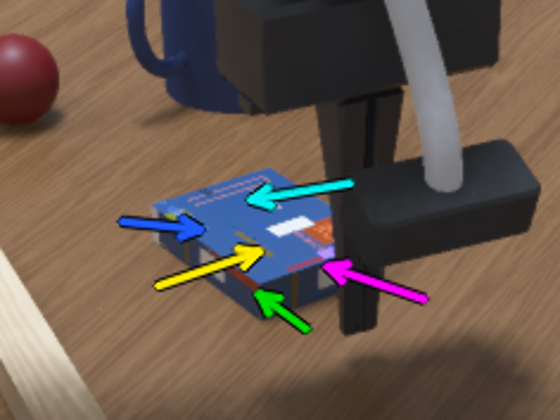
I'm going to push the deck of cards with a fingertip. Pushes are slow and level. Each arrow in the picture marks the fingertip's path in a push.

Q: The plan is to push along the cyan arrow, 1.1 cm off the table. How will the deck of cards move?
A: It slides, and turns counterclockwise by about 20° (seen from above).
